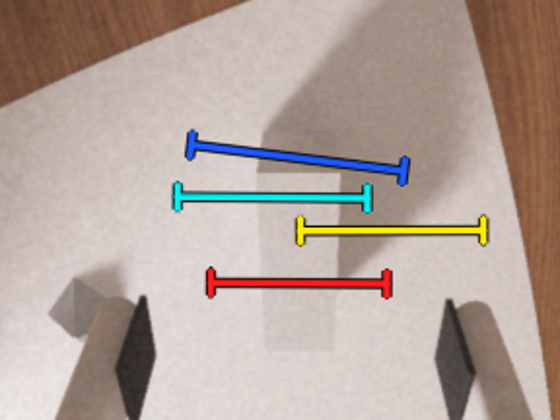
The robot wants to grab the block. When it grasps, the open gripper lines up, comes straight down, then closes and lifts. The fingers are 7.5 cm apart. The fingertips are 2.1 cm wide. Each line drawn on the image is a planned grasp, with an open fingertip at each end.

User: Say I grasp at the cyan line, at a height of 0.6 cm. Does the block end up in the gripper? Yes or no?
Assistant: Yes
